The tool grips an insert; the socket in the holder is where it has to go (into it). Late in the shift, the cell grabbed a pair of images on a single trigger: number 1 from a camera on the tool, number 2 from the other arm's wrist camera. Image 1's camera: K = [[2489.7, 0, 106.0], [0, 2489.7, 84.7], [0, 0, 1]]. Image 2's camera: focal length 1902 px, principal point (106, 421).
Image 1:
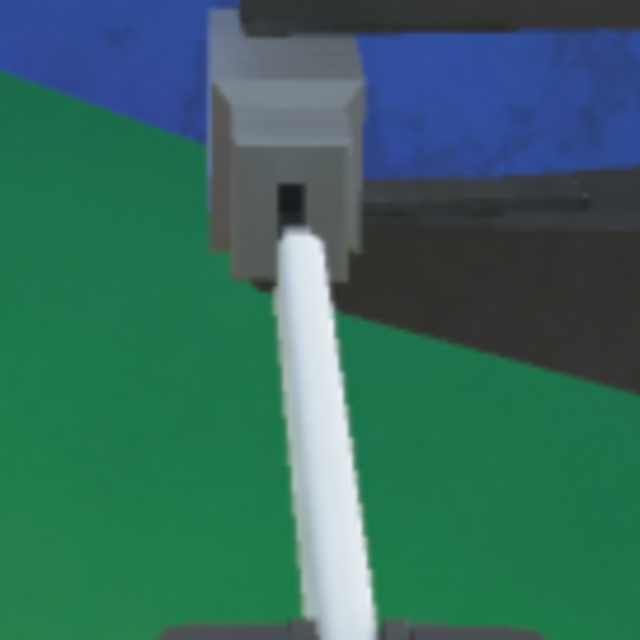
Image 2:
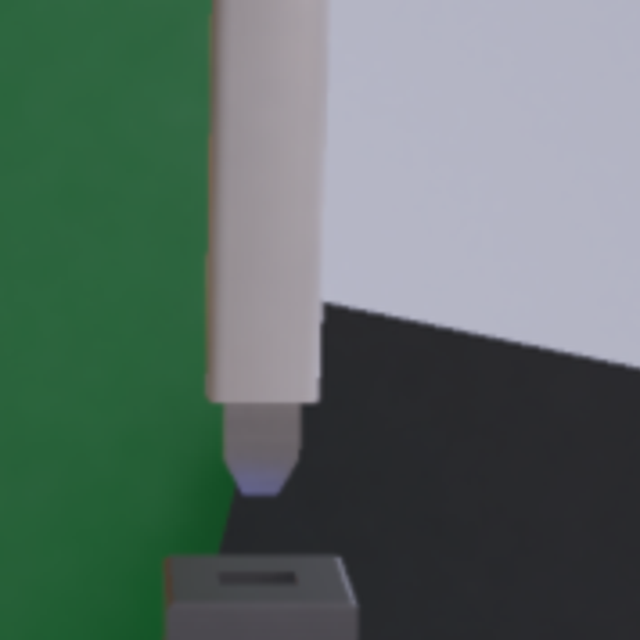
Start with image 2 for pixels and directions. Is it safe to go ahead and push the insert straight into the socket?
Yes. It's lined up and straight, so guide it straight in.
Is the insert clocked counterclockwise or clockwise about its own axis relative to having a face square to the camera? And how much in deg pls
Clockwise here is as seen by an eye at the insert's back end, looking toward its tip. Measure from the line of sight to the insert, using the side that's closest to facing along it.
5° counterclockwise
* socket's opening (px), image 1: (291, 213)
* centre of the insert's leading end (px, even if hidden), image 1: (295, 244)
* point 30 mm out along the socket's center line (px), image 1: (313, 402)
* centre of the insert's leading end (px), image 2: (259, 491)
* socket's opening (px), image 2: (257, 577)
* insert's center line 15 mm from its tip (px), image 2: (265, 250)
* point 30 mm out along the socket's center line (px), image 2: (268, 91)
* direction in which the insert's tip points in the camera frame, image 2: [0.00, 0.96, 0.28]
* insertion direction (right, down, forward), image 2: [0.00, 0.96, 0.28]
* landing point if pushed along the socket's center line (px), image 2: (257, 577)
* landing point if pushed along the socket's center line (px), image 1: (291, 213)
